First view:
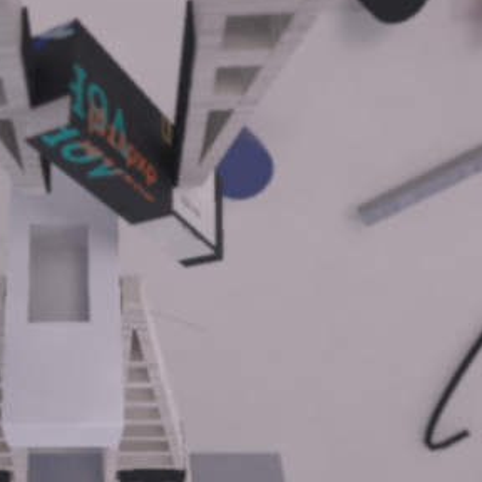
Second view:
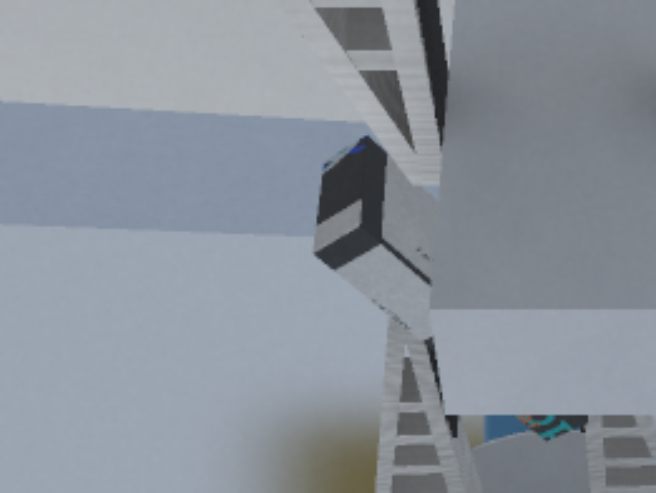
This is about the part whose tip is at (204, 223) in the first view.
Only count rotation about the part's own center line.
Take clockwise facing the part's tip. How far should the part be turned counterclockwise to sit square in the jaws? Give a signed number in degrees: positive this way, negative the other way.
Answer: -4
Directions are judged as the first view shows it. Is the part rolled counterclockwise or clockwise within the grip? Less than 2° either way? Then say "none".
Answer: clockwise
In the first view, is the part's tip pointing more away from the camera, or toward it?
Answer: away
